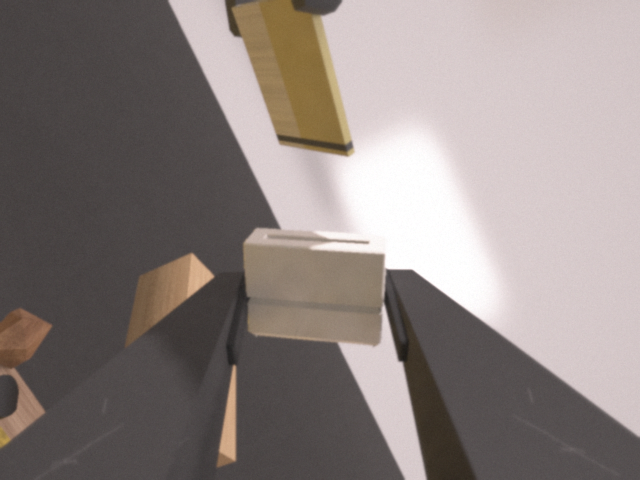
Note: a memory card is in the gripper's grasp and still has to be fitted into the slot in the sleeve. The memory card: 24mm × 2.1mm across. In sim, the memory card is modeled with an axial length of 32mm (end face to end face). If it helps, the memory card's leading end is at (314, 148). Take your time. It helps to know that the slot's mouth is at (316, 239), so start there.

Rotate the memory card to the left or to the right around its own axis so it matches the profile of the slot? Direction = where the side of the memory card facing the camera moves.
Right

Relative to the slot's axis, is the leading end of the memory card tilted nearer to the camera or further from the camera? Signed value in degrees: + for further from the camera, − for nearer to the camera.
13

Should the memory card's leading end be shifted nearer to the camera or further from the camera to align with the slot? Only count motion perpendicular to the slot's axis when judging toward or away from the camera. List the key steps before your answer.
Leading end at (314, 148), slot at (316, 239)
Gap along the axis ≈ 19.7 mm
Pushed straight in, it lands at (314, 228)
Its miss has a component of 10.4 px further from the camera
Scale that way ≈ 1.46 px/mm
Offset = 10.4 / 1.46 = 7.1 mm
Answer: Nearer

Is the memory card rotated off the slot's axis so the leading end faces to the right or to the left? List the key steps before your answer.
Leading end at (314, 148)
30 mm back along its center line: (272, 10)
If it were straight, that would be at (314, 3)
The difference has a component of 40.6 px to the left
At about 4.96 px/mm, that's 40.6 / 4.96 = 8.2 mm
Its tail end leans asin(8.2 / 30) = 16° that way, so its leading end points to the right
Answer: Right

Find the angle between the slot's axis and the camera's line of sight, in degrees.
69°

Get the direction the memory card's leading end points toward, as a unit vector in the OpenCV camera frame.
[0.27, 0.79, 0.55]

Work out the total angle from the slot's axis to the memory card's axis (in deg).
21°
